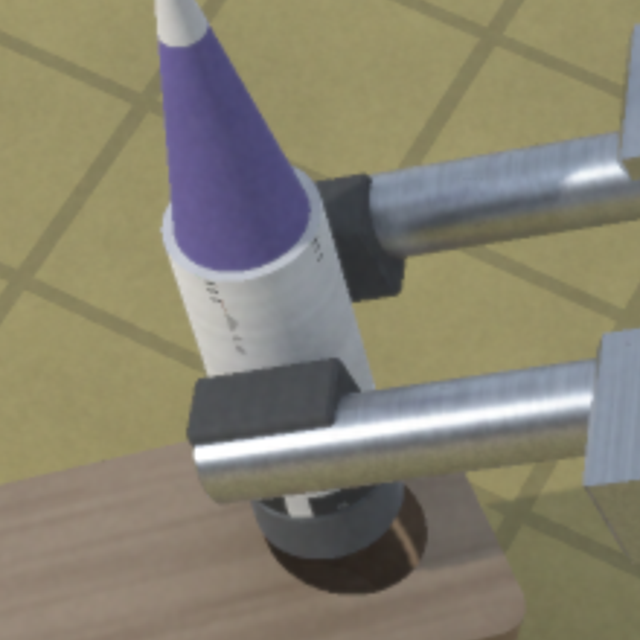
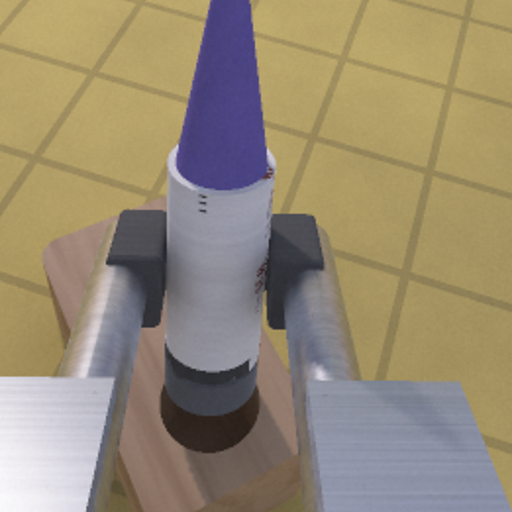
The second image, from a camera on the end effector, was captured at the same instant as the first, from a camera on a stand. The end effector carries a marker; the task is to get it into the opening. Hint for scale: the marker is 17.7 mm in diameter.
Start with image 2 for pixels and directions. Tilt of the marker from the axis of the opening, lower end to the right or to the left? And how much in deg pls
1° left
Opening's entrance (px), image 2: (210, 401)
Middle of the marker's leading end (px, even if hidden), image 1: (329, 502)
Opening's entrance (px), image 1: (344, 525)
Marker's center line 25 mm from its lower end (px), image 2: (215, 284)
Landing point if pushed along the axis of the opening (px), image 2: (210, 389)
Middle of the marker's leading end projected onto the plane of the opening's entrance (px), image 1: (325, 522)
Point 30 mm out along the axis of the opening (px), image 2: (212, 330)
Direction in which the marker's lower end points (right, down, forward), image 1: [0.29, 0.67, 0.69]
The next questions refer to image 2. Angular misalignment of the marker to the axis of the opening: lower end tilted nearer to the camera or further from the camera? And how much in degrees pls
18° nearer
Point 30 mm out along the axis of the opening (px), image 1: (376, 376)
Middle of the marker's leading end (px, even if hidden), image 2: (210, 381)
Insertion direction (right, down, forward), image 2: [-0.09, 0.69, 0.72]
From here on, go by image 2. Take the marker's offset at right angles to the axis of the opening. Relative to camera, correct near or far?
Near
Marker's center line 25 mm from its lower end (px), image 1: (288, 370)
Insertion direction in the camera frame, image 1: [-0.01, 0.64, 0.77]
